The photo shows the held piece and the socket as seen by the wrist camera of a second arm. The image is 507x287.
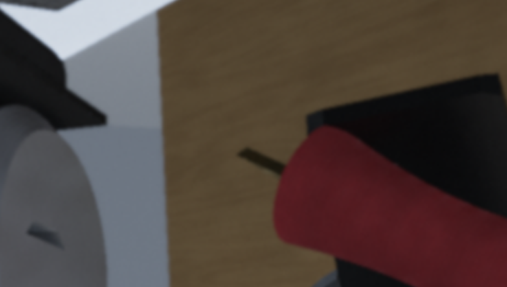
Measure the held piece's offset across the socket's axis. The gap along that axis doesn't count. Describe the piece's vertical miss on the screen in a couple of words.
Too far up
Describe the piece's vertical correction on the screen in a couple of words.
Move it down
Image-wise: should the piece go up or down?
Down
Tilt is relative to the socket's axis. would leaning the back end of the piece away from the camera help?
yes
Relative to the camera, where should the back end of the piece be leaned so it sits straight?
Away from the camera
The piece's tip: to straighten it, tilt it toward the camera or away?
Toward, by 20°.
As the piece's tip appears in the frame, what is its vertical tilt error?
Tip tilted up
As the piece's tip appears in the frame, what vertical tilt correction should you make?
Tip tilted down
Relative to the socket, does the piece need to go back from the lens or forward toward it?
Forward toward the lens, 11 mm.
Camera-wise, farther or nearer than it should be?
Farther
